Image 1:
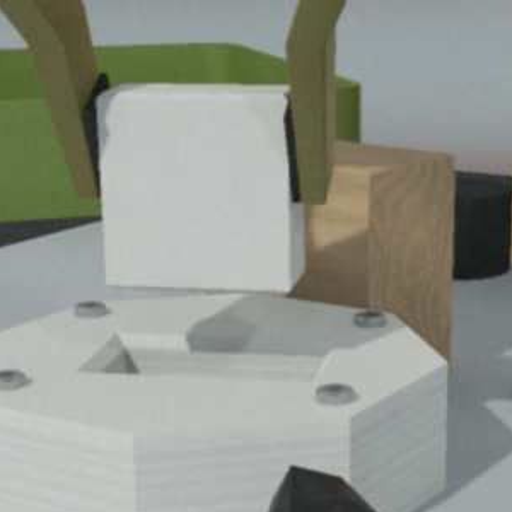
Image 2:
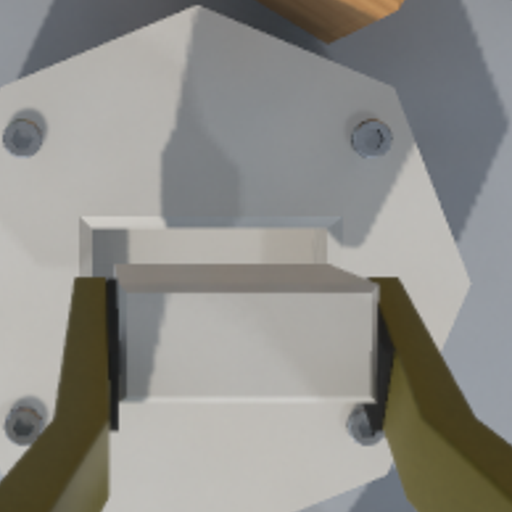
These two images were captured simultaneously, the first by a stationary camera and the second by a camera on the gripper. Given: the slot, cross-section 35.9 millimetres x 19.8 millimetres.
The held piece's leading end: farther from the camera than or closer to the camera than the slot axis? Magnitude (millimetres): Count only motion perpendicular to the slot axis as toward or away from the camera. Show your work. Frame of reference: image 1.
Leading end at (207, 282), slot at (211, 356)
Gap along the axis ≈ 12.9 mm
Pushed straight in, it lands at (209, 357)
Its miss has a component of 1.8 px closer to the camera
Scale that way ≈ 1.71 px/mm
Offset = 1.8 / 1.71 = 1.1 mm
Final answer: 1.1 mm closer
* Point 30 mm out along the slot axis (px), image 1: (206, 178)
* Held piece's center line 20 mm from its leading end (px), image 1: (203, 161)
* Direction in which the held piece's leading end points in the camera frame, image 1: [0.01, 0.95, 0.32]
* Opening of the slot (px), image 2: (210, 294)
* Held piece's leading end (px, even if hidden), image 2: (219, 311)
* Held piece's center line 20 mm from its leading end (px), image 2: (236, 331)
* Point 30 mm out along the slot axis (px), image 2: (234, 319)
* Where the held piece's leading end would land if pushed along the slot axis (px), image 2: (210, 301)
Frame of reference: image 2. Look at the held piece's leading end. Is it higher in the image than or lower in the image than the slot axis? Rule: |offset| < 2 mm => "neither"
neither
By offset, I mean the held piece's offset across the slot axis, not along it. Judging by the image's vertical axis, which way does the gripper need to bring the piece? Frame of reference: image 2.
Up
